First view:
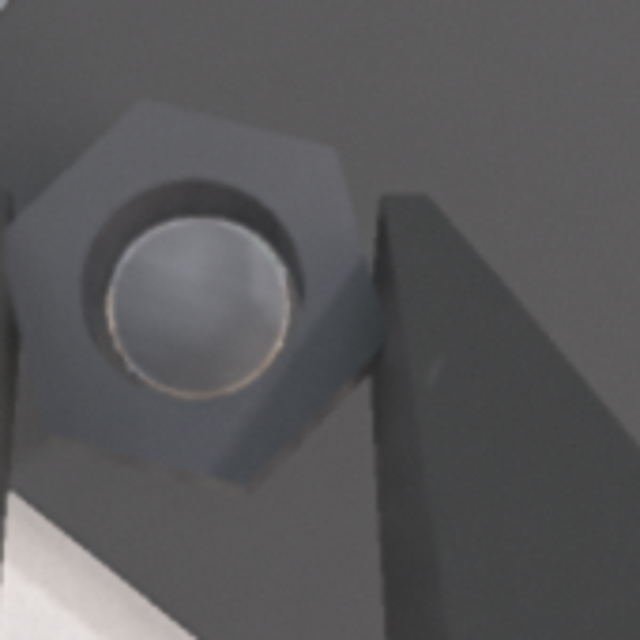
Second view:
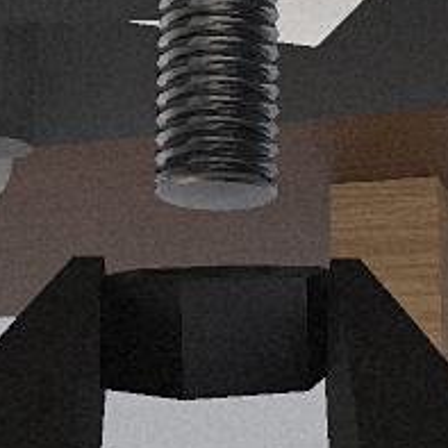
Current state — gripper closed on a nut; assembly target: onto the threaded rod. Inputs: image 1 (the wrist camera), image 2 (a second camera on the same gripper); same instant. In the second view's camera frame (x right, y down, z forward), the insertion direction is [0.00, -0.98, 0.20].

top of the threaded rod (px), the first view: (198, 307)
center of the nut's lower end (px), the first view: (198, 318)
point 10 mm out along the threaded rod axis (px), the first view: (198, 321)
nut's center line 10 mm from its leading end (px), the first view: (192, 288)
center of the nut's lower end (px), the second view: (215, 271)
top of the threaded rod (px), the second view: (216, 196)
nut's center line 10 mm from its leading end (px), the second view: (218, 378)
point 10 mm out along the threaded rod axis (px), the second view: (215, 301)
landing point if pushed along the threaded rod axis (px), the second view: (216, 196)
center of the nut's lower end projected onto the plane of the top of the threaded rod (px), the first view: (198, 308)
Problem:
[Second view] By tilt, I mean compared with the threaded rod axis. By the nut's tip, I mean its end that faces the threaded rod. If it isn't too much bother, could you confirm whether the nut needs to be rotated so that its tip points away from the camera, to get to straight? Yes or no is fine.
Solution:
Yes
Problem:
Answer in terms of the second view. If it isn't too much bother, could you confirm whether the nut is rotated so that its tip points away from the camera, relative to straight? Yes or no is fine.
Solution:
No
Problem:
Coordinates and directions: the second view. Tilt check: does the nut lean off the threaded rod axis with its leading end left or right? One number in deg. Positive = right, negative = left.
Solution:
-2
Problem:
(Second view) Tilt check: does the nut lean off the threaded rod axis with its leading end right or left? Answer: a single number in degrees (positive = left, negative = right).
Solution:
2
